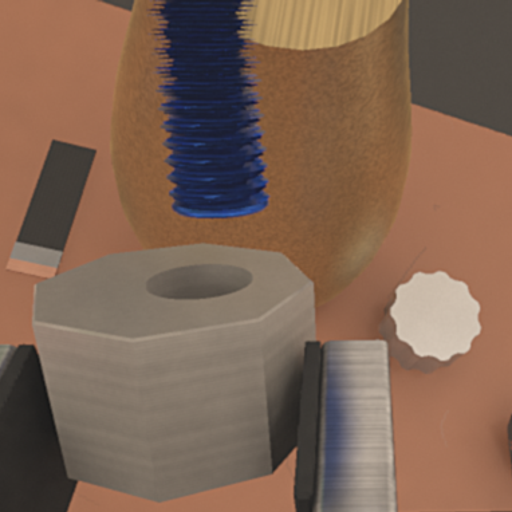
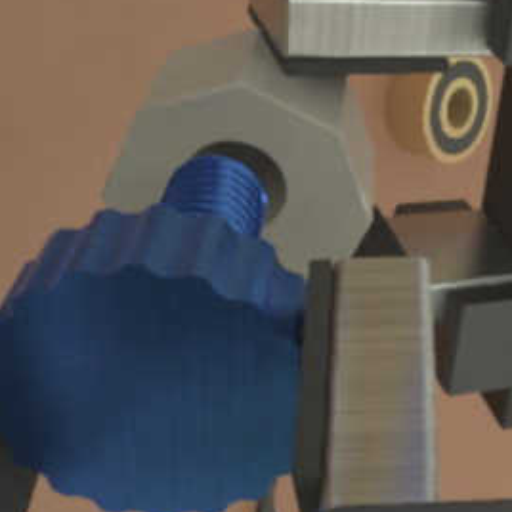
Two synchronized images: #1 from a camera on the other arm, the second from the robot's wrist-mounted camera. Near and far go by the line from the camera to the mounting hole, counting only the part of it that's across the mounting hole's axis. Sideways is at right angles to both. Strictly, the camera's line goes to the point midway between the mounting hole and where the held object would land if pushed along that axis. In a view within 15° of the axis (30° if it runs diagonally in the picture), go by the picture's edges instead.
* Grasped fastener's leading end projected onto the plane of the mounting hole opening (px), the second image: [228, 163]
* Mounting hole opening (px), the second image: [234, 188]
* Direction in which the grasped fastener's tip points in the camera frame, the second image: [-0.05, -0.56, 0.83]
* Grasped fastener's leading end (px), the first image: [221, 207]
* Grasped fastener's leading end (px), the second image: [217, 198]
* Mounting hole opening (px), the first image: [199, 280]
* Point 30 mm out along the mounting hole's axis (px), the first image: [168, 16]
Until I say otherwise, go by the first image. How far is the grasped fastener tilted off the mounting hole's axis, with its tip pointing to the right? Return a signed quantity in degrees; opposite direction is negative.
0
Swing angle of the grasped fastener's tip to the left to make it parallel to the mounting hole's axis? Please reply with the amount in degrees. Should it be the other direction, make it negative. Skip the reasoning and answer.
0
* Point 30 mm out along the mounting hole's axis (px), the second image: [193, 326]
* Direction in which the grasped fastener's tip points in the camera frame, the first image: [0.00, 0.91, 0.42]
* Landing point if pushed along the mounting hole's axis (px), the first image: [228, 278]
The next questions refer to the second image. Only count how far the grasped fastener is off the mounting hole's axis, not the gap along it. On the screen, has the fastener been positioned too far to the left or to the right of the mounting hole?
It has been positioned too far to the left.
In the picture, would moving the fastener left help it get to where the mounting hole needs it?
No
